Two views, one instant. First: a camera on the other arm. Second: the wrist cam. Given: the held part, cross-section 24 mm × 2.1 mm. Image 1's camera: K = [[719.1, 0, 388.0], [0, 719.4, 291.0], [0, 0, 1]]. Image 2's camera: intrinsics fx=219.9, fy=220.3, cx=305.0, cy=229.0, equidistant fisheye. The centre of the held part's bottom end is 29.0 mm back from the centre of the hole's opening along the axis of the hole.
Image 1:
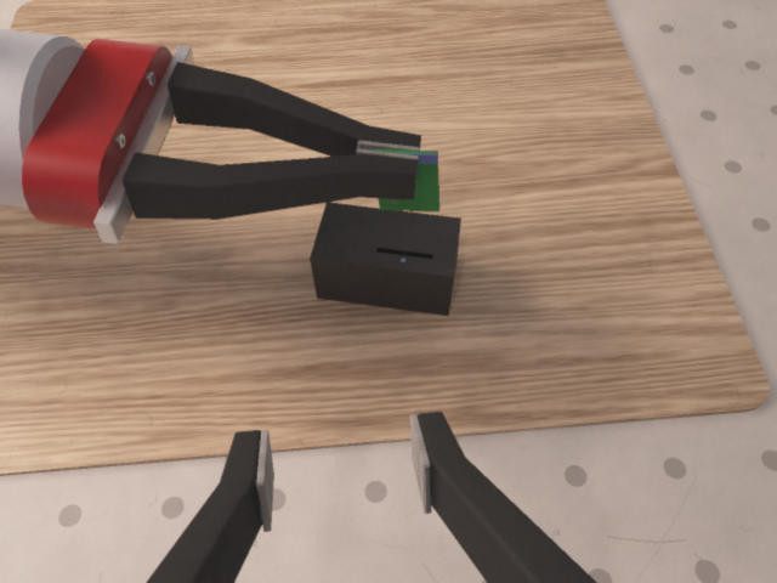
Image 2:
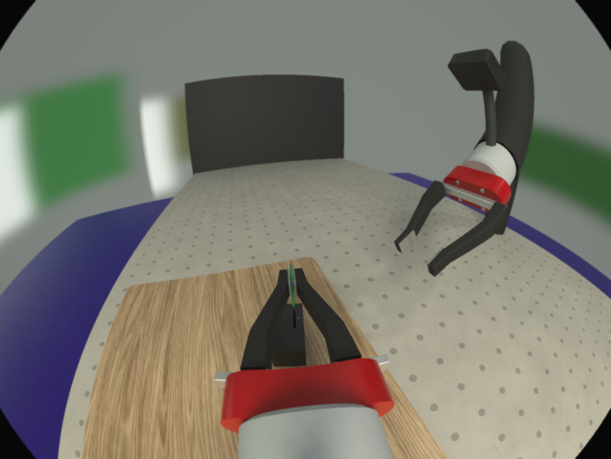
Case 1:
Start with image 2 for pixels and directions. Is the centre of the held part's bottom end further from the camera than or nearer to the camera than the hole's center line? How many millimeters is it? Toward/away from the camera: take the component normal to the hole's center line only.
2 mm further
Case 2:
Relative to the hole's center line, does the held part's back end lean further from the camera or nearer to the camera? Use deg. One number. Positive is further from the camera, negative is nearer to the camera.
-4
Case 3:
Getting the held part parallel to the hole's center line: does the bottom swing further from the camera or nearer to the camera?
nearer
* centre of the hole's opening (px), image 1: [404, 253]
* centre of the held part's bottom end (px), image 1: [409, 209]
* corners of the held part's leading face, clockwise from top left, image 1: [380, 206], [440, 208], [439, 212], [379, 210]
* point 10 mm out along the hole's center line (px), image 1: [404, 238]
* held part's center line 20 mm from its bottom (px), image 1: [406, 174]
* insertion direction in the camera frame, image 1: [0.02, 0.57, 0.82]
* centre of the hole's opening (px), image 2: [294, 318]
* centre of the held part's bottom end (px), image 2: [292, 297]
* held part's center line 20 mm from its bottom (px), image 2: [291, 282]
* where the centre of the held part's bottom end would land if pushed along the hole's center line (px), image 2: [294, 316]
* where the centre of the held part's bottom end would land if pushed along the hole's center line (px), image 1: [409, 253]
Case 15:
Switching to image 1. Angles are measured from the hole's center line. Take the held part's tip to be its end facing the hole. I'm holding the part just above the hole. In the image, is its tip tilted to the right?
Yes
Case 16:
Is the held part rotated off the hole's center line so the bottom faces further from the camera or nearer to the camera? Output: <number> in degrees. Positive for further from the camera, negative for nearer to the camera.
1
